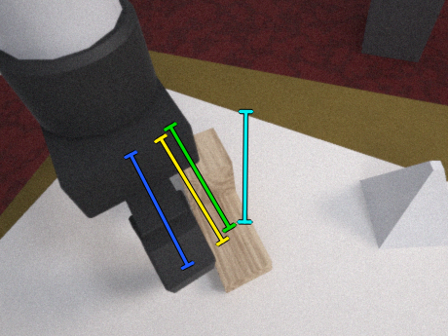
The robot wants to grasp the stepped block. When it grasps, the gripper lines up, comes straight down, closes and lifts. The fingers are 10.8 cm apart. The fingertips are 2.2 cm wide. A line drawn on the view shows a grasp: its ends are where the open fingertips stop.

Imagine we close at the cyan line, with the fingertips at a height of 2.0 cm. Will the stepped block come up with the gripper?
No
